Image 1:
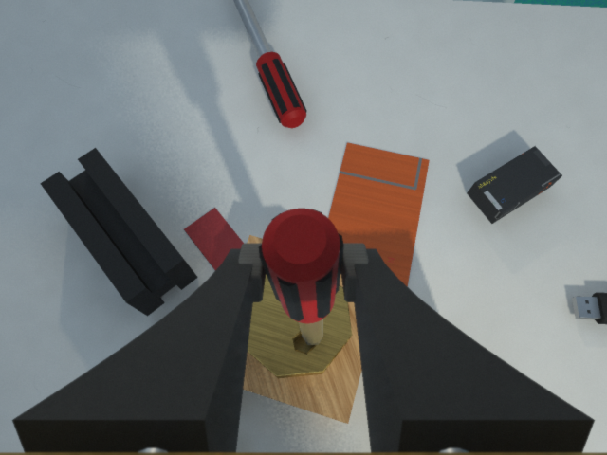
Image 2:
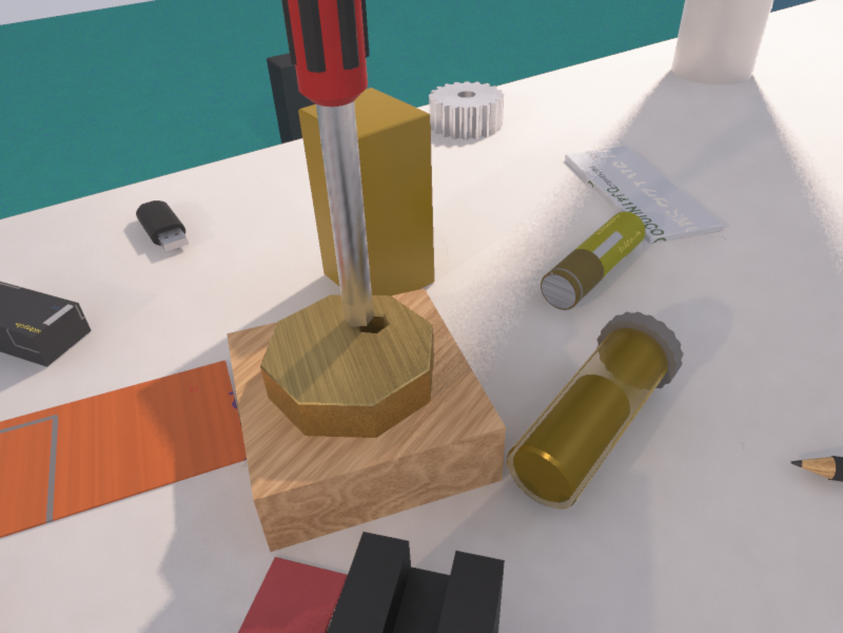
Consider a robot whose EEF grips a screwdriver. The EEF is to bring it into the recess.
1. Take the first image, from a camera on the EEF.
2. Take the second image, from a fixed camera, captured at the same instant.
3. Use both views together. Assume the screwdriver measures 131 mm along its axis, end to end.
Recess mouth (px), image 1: (304, 341)
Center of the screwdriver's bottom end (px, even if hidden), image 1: (312, 336)
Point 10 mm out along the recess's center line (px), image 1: (304, 338)
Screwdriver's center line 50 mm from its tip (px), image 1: (310, 314)
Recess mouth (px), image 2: (372, 322)
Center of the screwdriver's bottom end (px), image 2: (359, 319)
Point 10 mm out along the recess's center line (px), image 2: (369, 298)
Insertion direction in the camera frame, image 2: [0.03, 0.78, 0.63]
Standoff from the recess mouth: 0.3 mm
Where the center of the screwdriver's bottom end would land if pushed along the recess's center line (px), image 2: (359, 319)
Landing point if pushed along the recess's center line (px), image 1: (312, 336)

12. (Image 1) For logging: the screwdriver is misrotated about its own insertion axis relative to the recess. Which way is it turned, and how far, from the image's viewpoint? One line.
counterclockwise 17 degrees

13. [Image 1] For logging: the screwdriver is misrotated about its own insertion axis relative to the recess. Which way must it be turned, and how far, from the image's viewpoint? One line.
clockwise 17 degrees

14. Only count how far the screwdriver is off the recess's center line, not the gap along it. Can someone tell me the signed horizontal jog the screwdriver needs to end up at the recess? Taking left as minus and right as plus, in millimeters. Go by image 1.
-4.1 mm

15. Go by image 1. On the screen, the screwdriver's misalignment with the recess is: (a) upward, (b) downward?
(a) upward

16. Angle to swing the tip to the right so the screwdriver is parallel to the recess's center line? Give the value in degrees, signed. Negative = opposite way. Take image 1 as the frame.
-2

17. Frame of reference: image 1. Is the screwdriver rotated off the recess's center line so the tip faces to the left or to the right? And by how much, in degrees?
Right, 2°

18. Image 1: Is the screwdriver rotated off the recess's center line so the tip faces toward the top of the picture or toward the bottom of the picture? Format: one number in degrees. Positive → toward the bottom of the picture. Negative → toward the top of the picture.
1

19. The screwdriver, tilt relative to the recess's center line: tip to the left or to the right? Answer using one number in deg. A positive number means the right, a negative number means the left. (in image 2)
0
